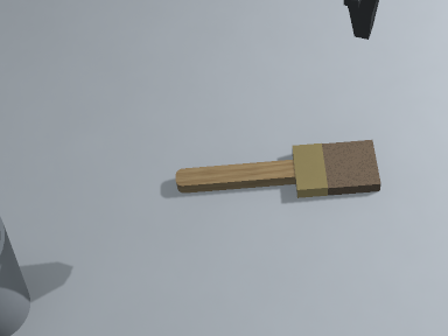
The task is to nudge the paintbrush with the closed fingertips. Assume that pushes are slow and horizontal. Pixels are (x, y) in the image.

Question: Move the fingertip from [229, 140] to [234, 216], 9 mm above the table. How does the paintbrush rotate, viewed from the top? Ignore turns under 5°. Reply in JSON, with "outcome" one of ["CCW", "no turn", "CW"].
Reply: {"outcome": "CCW"}
